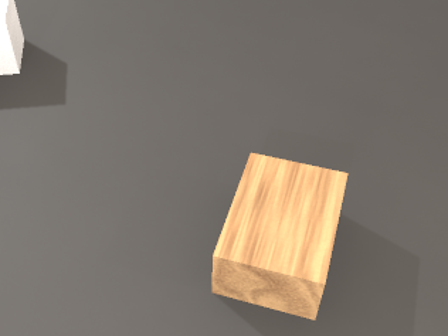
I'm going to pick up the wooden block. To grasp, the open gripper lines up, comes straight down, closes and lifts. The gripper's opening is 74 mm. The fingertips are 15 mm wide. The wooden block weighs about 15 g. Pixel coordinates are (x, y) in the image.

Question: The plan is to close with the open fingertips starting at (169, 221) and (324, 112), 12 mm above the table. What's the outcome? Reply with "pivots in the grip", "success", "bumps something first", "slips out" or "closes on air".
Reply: slips out
